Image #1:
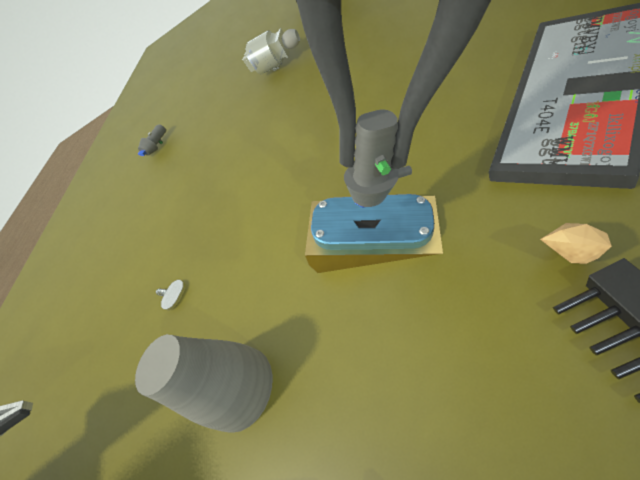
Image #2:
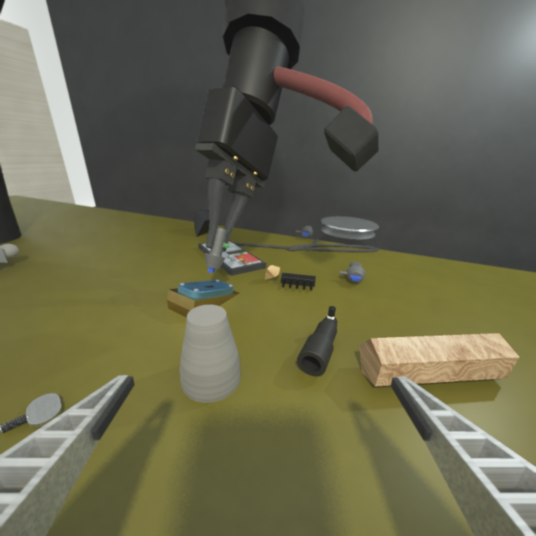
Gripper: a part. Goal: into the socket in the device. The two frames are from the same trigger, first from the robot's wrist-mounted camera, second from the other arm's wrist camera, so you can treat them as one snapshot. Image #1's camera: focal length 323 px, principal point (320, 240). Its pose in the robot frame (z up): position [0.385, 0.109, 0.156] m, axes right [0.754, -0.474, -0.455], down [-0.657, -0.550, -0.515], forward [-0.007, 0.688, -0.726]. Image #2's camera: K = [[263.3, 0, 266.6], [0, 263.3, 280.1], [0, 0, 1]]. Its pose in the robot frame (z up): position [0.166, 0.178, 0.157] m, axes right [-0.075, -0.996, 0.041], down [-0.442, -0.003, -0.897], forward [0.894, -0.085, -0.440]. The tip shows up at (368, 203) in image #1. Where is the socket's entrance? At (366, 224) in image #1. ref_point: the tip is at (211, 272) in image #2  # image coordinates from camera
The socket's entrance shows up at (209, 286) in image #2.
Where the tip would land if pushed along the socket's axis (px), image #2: (209, 286)
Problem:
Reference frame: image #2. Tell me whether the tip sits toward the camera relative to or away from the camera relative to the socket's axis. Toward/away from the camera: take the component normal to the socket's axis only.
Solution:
Away
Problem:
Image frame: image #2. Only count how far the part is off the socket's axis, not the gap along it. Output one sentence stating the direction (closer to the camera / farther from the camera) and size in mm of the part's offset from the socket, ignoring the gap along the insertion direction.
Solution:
The part is 2.1 mm farther from the camera.
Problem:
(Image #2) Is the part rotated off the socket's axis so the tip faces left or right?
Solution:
Left
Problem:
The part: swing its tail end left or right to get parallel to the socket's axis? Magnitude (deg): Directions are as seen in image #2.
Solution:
Left, 3.3°
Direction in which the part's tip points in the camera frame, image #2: [-0.24, 0.97, 0.07]
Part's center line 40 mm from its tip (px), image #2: (220, 233)
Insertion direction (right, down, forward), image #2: [-0.20, 0.96, 0.19]
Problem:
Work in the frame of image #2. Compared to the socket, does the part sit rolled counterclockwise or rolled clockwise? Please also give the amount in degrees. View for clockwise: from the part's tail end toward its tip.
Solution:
Counterclockwise, 25.2°
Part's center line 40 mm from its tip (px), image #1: (376, 131)
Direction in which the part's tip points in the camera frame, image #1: [0.05, 0.57, 0.82]
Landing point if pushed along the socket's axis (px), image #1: (369, 221)
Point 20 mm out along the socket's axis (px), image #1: (364, 198)
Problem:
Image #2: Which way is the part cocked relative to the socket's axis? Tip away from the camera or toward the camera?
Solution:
Toward
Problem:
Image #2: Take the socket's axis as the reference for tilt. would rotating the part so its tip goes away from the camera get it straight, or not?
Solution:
yes
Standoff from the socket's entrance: 1.46 cm
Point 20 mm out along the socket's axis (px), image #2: (212, 267)
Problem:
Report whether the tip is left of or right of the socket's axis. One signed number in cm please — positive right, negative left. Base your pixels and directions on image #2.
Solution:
-0.04
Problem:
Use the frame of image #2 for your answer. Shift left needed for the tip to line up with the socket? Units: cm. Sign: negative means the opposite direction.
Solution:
-0.04
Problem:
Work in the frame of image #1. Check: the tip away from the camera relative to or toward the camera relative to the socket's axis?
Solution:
Away
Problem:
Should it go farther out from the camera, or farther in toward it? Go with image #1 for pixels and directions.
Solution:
Farther in toward the camera, 1.6 mm.
